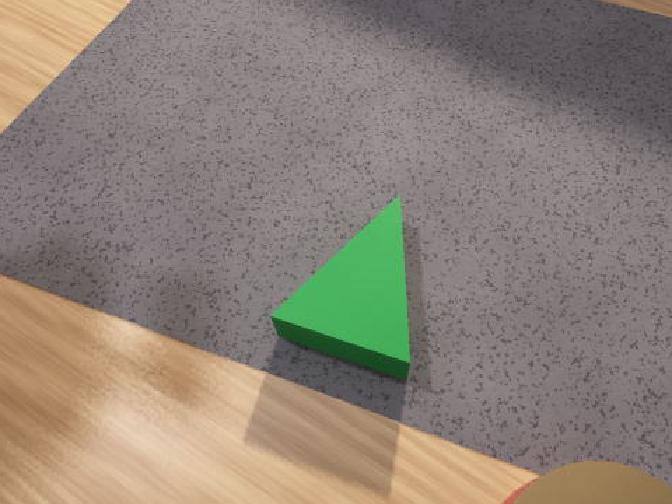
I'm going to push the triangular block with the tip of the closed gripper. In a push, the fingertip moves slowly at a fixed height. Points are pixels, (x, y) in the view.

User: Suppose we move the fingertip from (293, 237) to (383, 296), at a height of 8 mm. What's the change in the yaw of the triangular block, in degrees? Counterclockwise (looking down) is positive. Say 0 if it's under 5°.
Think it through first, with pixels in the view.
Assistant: In the view, it goes mostly right.
The center of mass is at (361, 297).
The push's line passes above the center of mass.
Pushing right, above the center of mass, turns it clockwise.
Answer: -22
